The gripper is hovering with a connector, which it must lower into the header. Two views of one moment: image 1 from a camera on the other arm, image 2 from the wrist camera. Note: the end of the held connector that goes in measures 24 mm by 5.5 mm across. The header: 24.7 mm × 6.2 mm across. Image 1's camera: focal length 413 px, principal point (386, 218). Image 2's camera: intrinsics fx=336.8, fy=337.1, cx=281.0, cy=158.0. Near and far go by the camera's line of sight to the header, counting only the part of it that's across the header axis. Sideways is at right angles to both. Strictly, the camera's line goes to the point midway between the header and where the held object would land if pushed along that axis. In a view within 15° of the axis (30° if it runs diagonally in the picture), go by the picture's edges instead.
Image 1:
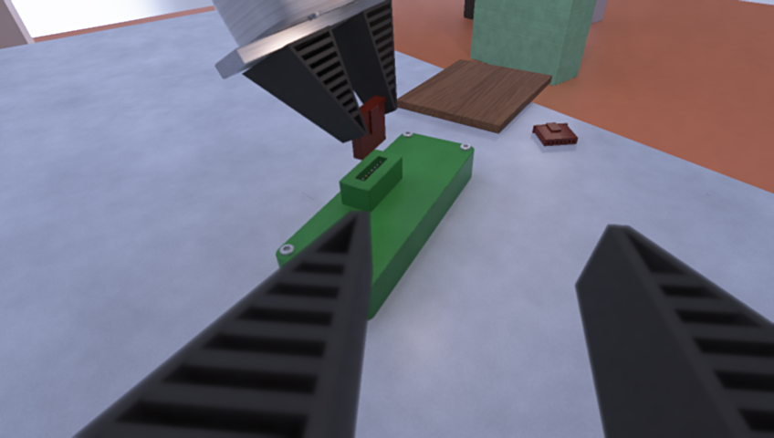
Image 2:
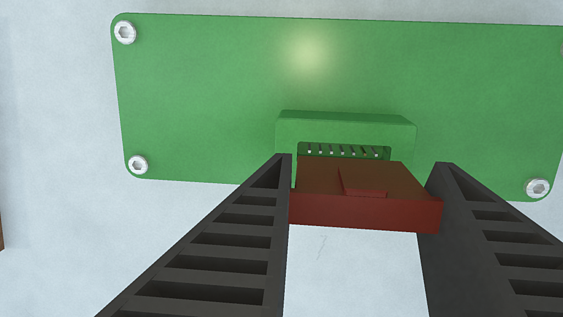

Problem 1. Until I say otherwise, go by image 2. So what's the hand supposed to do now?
It's lined up and straight, so guide it straight in.
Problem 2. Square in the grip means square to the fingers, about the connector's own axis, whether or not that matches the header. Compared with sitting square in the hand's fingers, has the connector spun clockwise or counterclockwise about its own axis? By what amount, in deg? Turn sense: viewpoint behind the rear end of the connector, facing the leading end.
0.0°
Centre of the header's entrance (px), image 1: (371, 168)
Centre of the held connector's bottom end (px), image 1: (370, 148)
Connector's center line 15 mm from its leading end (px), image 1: (368, 121)
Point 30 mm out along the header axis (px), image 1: (367, 115)
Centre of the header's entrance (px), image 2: (343, 155)
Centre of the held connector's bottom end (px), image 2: (348, 169)
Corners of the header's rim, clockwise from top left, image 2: (297, 141), (391, 146), (388, 168), (296, 163)
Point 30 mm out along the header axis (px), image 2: (359, 202)
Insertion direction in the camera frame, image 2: [0.07, -0.30, 0.95]
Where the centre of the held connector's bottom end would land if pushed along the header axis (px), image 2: (343, 155)
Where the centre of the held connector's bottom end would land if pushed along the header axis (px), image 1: (371, 168)
